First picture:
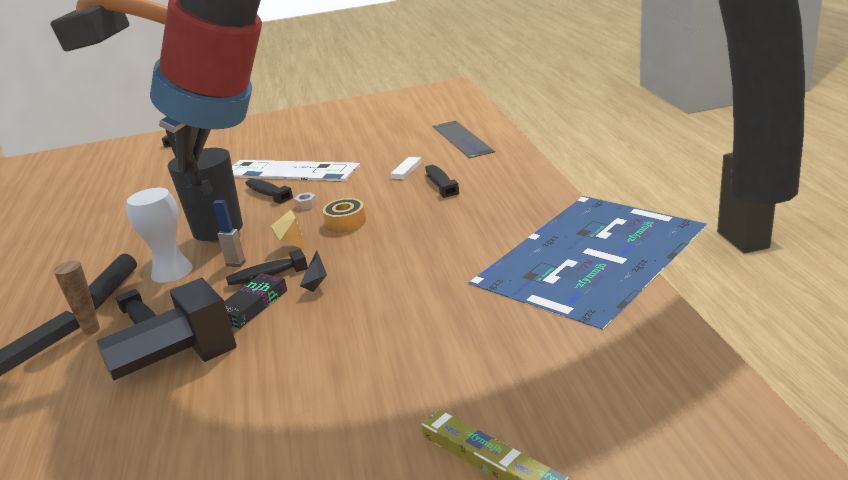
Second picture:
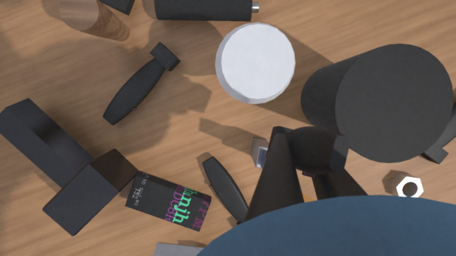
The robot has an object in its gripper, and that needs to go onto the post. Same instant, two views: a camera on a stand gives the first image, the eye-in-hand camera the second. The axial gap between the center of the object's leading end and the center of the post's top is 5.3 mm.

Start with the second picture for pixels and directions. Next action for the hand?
Swing the object's back end 10 deg toward the bottom of the picture, pivoting on its leading end. Twist it 6 deg anticlockwise, as seen from its back end. Shift the object 3 mm to the left and 16 mm toward the bottom of the picture. Then slide it straight on.
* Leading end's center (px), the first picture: [201, 194]
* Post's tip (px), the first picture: [219, 200]
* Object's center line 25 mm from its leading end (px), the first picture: [190, 168]
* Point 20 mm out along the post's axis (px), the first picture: [213, 180]
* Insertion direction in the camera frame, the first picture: [0.11, 0.87, 0.48]
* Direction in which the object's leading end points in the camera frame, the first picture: [0.28, 0.87, 0.41]
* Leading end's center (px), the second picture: [280, 145]
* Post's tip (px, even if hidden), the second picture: [272, 171]
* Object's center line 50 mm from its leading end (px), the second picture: [314, 149]
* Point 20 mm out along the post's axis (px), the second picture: [280, 183]
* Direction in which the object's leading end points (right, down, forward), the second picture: [-0.05, 0.03, 1.00]
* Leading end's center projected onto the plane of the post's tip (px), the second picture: [278, 143]
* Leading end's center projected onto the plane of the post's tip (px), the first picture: [203, 200]

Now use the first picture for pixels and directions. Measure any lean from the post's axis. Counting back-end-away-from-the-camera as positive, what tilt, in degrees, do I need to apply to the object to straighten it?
-7 degrees

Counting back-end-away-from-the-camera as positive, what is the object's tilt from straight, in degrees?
7 degrees
